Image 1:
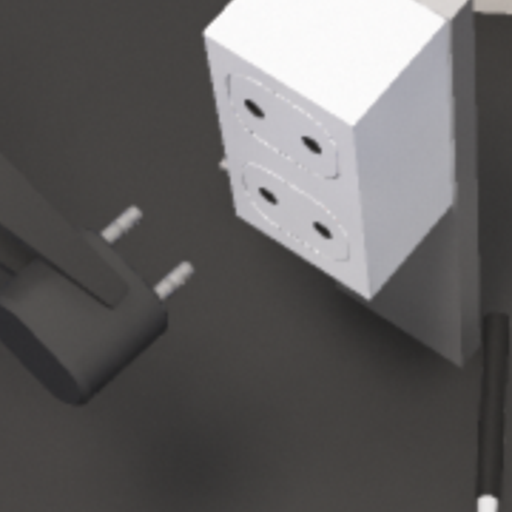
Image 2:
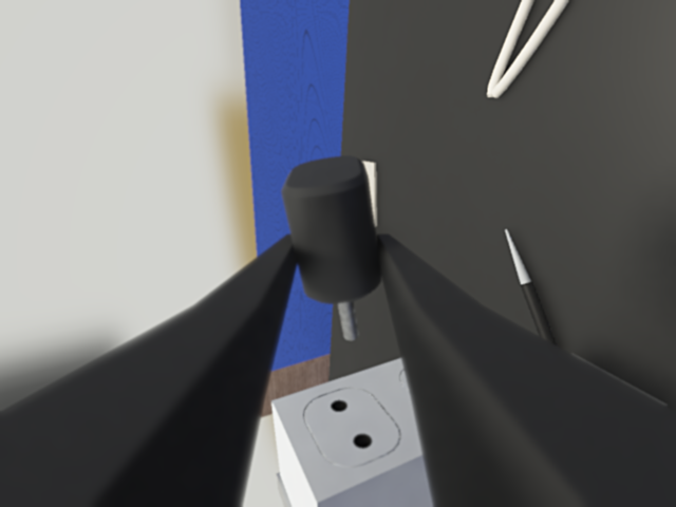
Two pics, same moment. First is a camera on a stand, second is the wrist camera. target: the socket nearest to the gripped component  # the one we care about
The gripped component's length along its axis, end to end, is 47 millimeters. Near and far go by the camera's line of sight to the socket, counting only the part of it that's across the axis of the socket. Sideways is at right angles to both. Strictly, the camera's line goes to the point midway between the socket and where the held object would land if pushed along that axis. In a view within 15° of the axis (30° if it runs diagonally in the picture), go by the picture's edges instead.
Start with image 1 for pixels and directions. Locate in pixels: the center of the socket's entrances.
(282,127)
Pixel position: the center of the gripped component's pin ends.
(163,239)
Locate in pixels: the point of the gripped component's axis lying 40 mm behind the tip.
(54,336)
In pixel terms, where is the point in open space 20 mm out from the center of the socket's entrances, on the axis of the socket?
(234,180)
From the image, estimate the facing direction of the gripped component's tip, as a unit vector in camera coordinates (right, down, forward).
[0.63, -0.64, 0.45]
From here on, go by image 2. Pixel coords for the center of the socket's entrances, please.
(350,422)
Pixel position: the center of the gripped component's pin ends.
(350,318)
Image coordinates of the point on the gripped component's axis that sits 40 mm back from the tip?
(328,196)
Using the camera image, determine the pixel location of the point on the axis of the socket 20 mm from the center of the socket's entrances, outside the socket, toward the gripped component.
(348,376)
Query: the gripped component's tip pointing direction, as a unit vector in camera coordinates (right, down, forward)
[0.16, 0.89, 0.42]
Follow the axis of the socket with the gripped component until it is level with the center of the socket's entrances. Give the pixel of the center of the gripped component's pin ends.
(354,429)
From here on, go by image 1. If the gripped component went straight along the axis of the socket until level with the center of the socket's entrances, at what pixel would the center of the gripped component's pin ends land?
(271,119)
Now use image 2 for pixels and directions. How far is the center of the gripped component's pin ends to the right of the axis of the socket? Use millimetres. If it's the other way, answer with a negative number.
1.4
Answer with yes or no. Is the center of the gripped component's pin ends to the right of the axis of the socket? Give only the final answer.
yes
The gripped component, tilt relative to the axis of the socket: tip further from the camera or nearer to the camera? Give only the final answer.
further
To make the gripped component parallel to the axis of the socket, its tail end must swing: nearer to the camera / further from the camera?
further
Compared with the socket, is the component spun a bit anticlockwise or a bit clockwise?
clockwise
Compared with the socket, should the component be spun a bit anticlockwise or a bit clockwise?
anticlockwise
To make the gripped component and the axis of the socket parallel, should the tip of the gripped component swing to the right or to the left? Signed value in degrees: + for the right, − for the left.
-7
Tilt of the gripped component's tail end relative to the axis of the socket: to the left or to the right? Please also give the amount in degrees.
left, 7°
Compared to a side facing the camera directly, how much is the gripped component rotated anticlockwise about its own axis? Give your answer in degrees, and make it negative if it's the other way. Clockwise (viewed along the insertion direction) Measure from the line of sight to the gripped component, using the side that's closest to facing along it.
-4
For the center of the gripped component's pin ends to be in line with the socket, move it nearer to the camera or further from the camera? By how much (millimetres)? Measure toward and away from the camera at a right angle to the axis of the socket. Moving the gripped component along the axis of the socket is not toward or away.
further, 3.4 mm
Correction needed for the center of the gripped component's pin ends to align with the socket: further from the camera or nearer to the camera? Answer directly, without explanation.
further
